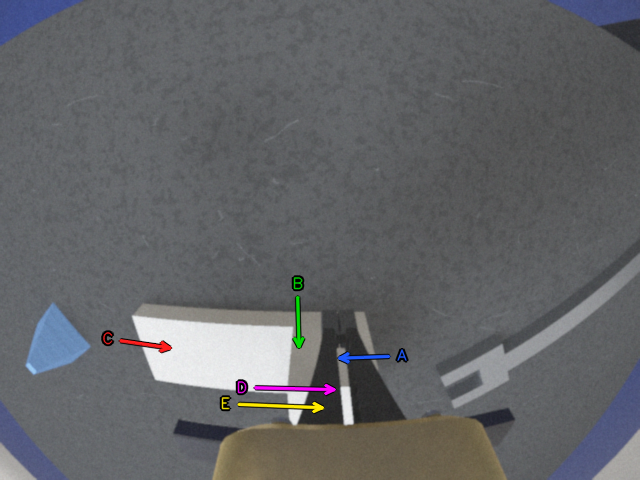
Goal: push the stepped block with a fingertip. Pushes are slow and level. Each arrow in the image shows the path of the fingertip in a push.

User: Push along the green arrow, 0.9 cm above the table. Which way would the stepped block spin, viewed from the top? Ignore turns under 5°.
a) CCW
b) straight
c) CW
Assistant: c
